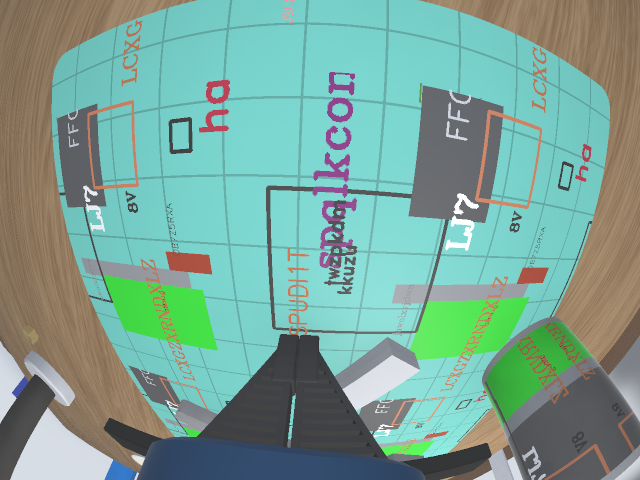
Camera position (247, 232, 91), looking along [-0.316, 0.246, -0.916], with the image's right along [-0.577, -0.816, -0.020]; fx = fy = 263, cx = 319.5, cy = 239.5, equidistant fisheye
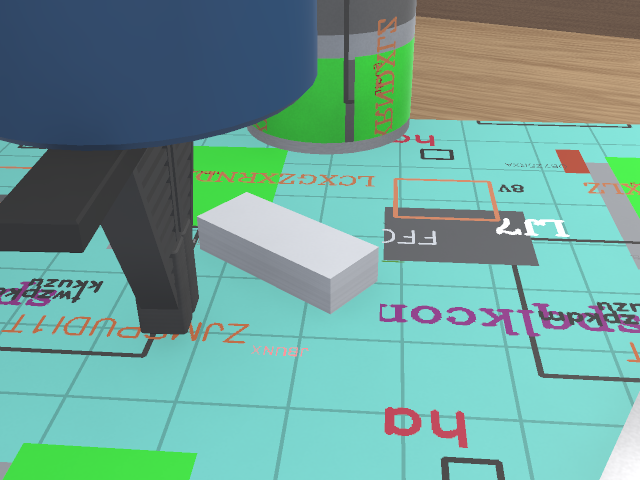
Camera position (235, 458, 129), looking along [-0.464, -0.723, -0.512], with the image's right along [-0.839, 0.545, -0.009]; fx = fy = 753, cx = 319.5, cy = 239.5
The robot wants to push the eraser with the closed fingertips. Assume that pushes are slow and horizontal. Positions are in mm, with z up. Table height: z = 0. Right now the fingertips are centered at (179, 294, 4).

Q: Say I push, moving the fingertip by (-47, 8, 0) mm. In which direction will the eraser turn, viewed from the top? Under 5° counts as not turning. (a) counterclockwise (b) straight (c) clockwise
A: a
